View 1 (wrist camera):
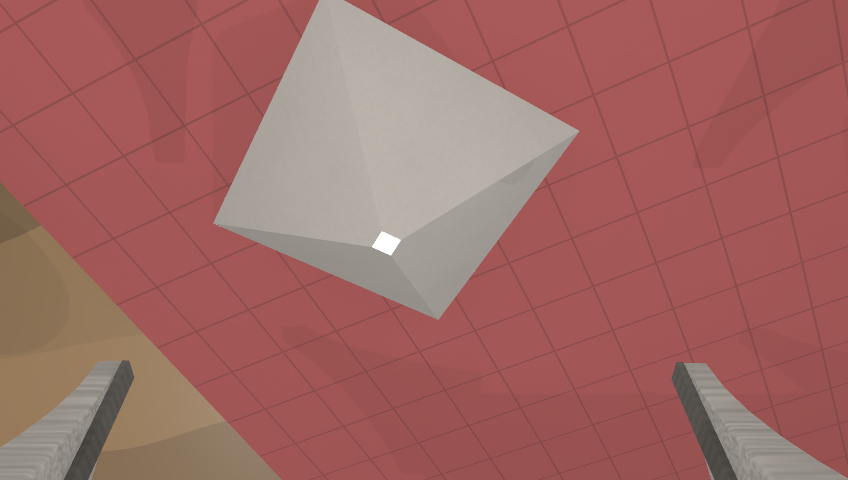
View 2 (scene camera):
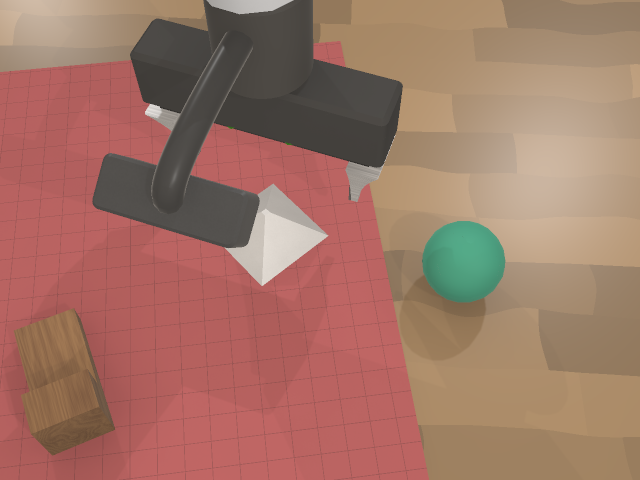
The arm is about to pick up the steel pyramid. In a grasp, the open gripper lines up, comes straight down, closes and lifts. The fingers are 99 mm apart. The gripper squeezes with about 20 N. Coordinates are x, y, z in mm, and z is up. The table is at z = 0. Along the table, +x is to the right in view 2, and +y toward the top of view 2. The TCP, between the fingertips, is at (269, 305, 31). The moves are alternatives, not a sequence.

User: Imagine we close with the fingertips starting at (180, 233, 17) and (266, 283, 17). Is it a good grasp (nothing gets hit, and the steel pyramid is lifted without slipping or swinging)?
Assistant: No.

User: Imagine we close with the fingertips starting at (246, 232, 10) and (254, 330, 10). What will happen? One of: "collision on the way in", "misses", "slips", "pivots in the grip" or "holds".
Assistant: slips

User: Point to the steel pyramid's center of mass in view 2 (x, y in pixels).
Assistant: (267, 227)
